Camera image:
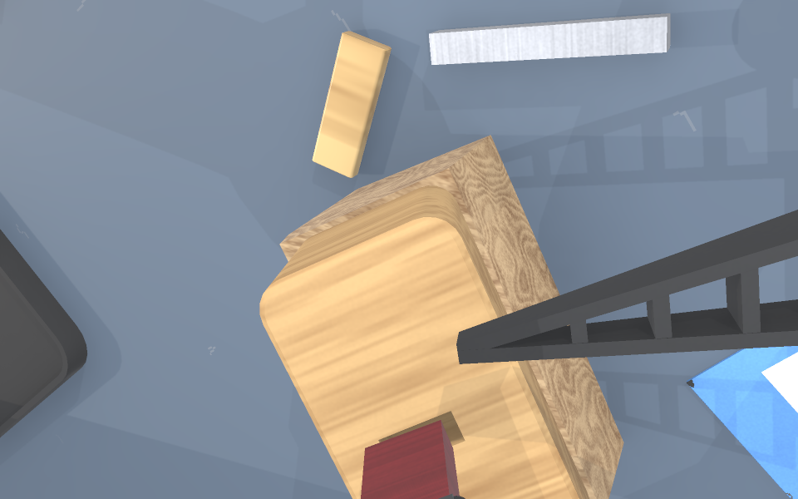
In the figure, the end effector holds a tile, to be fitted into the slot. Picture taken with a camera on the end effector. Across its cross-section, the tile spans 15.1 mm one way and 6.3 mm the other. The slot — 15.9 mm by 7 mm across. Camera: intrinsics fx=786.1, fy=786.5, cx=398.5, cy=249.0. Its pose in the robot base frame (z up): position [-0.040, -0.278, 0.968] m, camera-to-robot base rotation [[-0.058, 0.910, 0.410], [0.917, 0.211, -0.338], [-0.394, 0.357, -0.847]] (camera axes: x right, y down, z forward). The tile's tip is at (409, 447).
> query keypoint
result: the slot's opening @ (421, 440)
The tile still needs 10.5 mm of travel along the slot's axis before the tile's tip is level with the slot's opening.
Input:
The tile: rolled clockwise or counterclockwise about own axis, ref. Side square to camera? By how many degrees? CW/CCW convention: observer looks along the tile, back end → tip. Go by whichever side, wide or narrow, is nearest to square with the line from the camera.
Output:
20.7° counterclockwise
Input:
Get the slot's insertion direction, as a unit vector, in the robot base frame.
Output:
[0.19, -0.33, -0.92]
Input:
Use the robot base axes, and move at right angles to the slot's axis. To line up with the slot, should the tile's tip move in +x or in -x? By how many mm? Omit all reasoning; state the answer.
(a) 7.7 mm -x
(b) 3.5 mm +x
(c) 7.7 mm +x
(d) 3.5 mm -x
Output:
b
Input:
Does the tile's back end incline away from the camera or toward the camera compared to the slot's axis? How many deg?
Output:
1.4° away
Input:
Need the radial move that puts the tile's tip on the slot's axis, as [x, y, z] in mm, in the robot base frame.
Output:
[3.5, 2.5, -0.1]
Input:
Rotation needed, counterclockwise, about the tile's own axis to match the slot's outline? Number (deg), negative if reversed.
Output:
2.5
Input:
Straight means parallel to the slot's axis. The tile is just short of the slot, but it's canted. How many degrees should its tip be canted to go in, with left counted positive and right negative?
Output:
-3.1°
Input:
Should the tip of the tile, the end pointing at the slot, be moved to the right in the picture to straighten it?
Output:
Yes
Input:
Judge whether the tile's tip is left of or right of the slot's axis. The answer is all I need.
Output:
Left
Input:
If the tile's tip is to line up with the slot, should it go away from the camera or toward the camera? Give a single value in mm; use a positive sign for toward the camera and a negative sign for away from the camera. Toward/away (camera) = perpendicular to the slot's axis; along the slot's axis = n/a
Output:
-3.6
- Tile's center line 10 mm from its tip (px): (409, 476)
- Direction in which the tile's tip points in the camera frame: [0.00, -0.25, 0.97]
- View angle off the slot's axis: 26.5°
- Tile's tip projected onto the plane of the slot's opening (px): (411, 422)
